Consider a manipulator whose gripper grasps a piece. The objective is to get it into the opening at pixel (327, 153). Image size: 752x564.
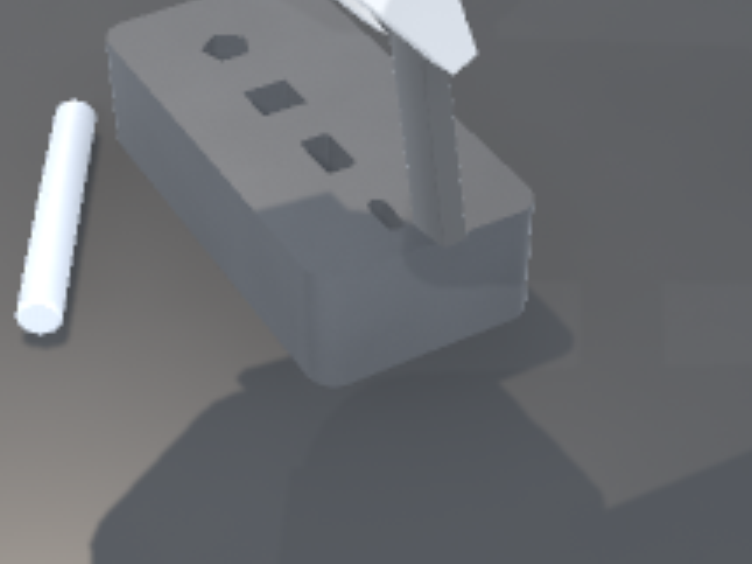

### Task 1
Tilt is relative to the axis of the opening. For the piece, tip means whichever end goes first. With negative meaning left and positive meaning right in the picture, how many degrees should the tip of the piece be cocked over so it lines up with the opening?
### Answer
-7°
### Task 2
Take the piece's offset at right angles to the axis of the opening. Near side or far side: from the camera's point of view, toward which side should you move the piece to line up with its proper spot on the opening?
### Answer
Far side
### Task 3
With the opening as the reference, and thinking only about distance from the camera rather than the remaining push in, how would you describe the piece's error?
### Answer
Closer to the camera than the target
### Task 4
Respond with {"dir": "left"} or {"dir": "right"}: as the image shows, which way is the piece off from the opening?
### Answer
{"dir": "right"}
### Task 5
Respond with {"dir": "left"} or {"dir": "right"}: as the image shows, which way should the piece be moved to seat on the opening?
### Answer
{"dir": "left"}
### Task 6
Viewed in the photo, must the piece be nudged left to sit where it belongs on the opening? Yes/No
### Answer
Yes
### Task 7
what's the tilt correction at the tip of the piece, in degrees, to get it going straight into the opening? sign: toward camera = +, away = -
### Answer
-8°
